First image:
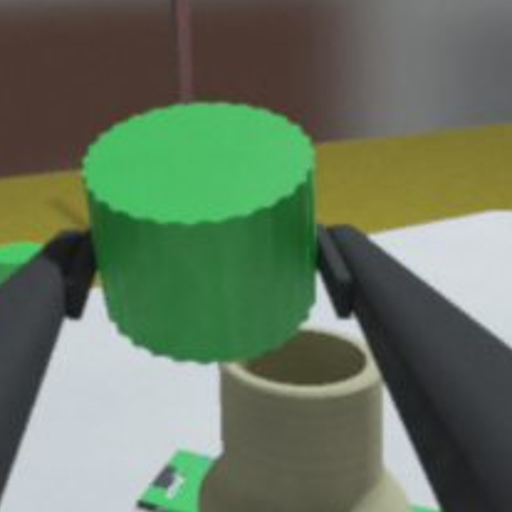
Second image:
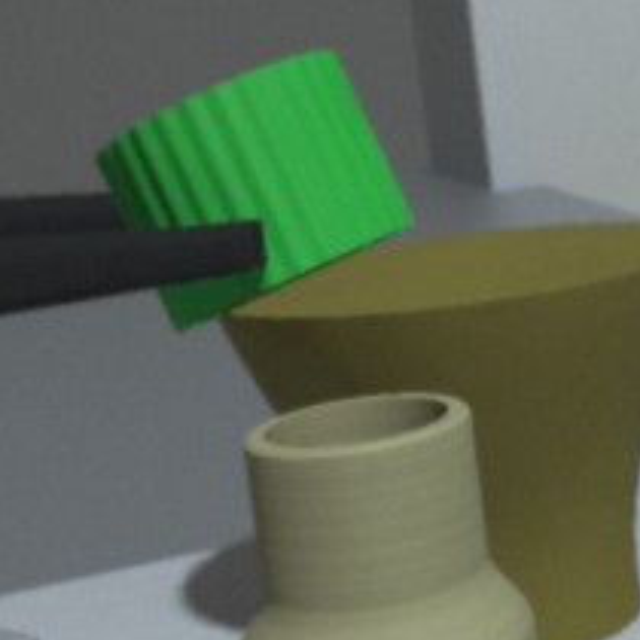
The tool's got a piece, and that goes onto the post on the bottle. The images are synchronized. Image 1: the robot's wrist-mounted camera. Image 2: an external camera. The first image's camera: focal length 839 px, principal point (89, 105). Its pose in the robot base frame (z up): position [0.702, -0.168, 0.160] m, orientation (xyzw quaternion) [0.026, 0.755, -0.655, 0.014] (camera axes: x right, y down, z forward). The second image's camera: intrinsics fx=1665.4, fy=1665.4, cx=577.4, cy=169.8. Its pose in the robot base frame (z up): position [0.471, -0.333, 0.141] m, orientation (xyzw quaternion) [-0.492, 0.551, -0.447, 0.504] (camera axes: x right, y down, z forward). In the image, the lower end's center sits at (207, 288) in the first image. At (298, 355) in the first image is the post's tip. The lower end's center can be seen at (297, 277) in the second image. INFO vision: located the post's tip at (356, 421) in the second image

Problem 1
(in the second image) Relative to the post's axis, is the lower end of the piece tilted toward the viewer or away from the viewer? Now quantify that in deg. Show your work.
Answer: If it were straight, the piece would be seen about 82° from end-on
It's seen about 91° from end-on
Its rear end leans 91 - 82 = 9° away from the viewer, so its lower end points toward the viewer
Answer: toward, 9°

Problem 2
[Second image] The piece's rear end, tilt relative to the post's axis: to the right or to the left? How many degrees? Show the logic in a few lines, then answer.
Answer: Lower end at (297, 277)
20 mm back along its center line: (231, 137)
If it were straight, that would be at (276, 123)
The difference has a component of 47.4 px to the left
At about 7.94 px/mm, that's 47.4 / 7.94 = 6.0 mm
Its rear end leans asin(6.0 / 20) = 17° that way, so its lower end points to the right
Answer: left, 17°

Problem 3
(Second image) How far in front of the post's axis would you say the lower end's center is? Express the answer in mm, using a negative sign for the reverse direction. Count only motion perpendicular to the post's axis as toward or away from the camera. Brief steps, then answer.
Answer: The second image: lower end at (297, 277), post at (356, 421)
The first image: lower end at (207, 288), post at (298, 355)
Let g be the gap along the axis, d the offset away from the second image's camera, and s the offset to the right in the second image
s ≈ -4.9 mm
In the second image it looks 19.2 mm out along the axis: 0.98 g + 0.22 d = 19.2
In the first image it looks -13.7 mm across the axis (right is positive): -0.91 d - 0.41 s = -13.7
Solving: g = 15.7 mm, d = 17.3 mm
Answer: -17.3
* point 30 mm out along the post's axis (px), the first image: (295, 183)
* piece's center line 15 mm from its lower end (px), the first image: (200, 209)
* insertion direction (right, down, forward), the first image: [0.05, 0.99, 0.14]
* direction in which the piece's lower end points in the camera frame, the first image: [0.14, 0.88, 0.45]
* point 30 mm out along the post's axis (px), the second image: (324, 173)
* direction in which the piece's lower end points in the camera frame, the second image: [0.43, 0.90, -0.01]
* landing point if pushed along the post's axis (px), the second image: (313, 397)
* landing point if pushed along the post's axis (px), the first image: (211, 382)
